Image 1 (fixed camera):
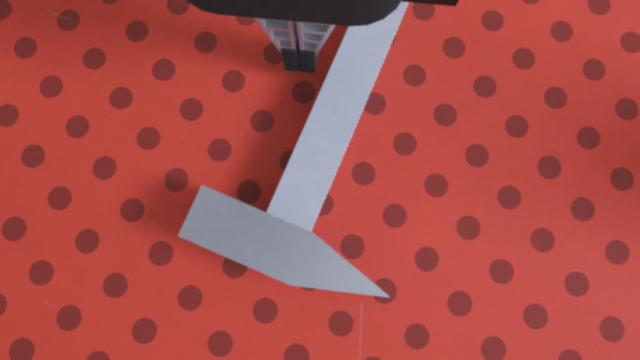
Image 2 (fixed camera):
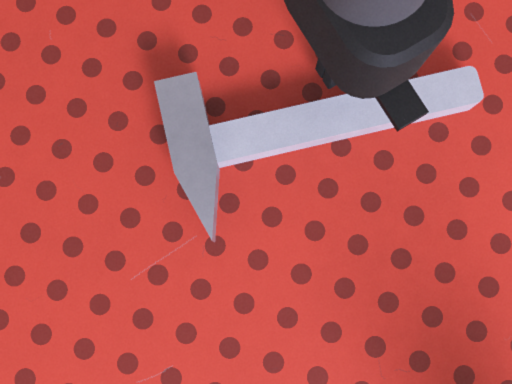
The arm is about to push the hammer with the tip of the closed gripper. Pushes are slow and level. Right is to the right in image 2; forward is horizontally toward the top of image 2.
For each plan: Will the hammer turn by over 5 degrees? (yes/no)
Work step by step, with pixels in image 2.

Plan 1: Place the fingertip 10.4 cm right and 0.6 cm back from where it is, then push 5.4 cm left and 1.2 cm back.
Center of mass: [207, 142]
Path: [503, 80] to [416, 99]
Looking along the push, its line passes 0.1 cm left of the center of mass.
That leaves almost no lever to turn it.
Answer: no
